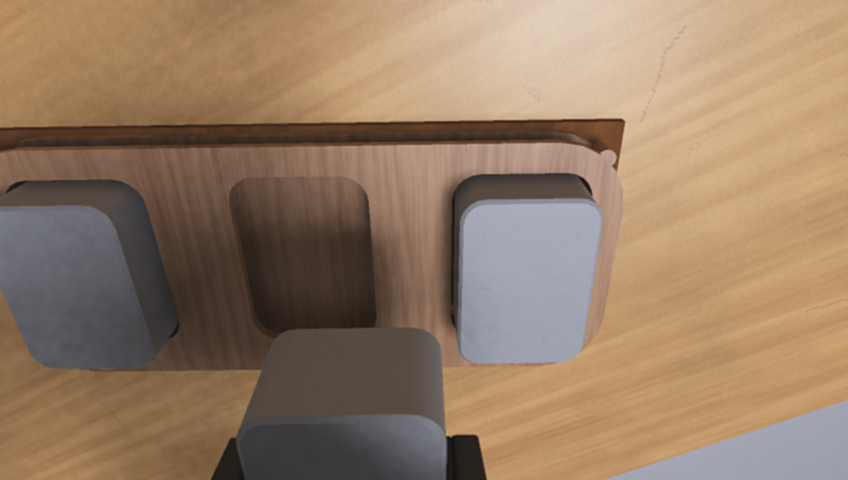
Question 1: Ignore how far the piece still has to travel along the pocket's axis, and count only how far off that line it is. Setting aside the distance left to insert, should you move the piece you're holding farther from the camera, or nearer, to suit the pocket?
Nearer

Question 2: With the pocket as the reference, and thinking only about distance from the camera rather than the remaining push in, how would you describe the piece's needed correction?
Closer to the camera

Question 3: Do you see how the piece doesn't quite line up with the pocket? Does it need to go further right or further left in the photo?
It needs to go further left.

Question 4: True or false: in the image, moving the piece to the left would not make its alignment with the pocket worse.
True

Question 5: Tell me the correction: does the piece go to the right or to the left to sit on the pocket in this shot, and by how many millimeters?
To the left, 22 millimeters
